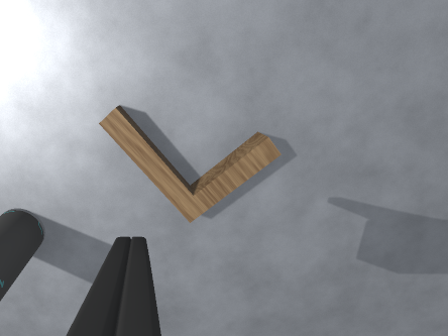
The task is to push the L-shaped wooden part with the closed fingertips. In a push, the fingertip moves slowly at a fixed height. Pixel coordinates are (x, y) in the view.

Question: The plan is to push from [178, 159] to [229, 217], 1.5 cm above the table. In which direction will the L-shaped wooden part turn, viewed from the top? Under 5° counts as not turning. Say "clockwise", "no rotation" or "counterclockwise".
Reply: no rotation
